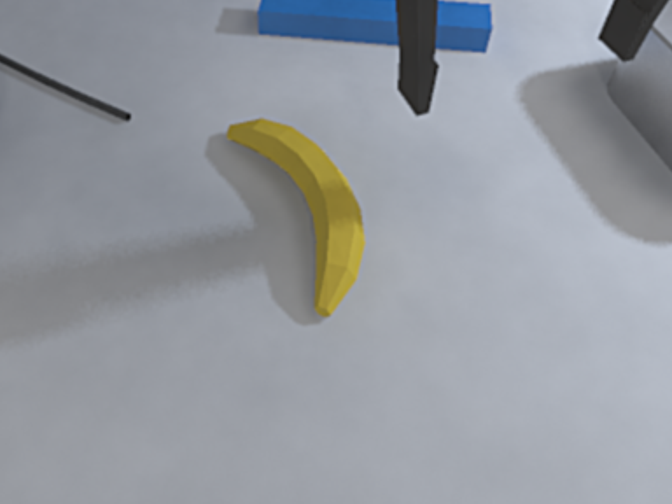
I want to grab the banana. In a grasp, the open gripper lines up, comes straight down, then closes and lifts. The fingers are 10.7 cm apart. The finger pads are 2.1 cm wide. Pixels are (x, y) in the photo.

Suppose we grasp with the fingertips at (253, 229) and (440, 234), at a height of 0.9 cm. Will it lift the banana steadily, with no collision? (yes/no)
yes
